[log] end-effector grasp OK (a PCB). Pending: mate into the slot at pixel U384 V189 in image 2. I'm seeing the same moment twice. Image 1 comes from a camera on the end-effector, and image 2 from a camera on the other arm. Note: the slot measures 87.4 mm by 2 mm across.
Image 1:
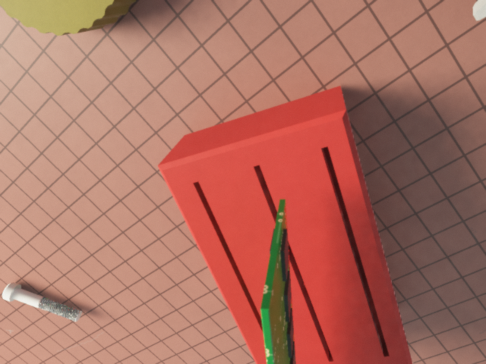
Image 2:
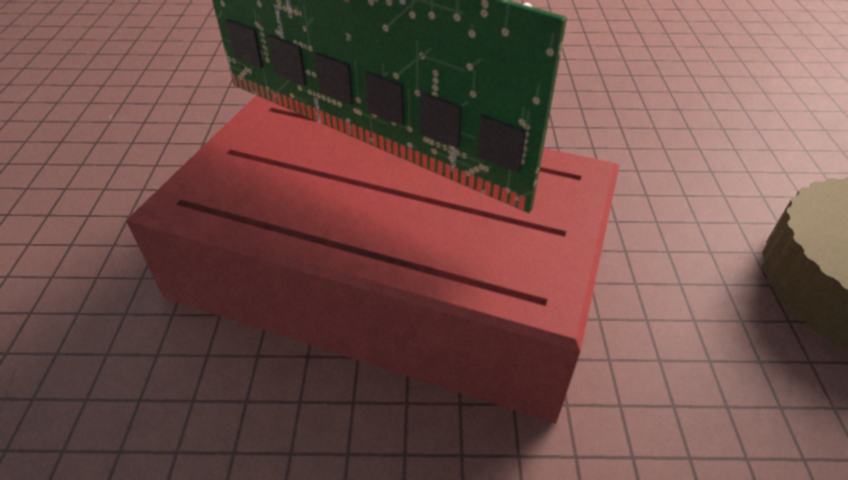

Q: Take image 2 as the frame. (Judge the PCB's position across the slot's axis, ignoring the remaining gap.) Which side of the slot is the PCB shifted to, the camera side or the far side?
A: The far side, 6.5 mm.
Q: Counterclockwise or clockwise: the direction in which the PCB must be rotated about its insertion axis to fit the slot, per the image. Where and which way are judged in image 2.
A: counterclockwise
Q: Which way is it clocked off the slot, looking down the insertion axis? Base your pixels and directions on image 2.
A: Clockwise
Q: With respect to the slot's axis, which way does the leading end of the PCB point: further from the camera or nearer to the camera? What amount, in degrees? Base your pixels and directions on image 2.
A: 0°
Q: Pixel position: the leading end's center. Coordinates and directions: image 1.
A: (290, 312)
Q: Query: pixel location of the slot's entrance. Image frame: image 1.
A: (298, 276)
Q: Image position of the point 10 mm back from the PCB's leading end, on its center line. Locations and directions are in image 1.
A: (288, 336)
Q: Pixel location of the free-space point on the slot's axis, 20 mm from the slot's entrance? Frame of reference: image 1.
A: (295, 321)
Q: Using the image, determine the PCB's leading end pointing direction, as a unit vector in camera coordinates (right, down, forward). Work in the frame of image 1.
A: [0.18, -0.46, 0.87]
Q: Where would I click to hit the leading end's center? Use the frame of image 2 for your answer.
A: (365, 140)
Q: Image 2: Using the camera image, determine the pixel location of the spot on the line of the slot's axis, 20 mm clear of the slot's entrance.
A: (380, 119)
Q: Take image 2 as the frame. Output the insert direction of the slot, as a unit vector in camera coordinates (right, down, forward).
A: [-0.01, 0.70, 0.71]
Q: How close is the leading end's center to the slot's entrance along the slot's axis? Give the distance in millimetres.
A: 9.9 mm
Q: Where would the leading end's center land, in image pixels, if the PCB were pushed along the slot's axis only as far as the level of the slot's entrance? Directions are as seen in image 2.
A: (368, 173)
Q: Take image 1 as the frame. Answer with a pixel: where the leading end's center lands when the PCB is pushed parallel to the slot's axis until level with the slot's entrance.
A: (292, 291)
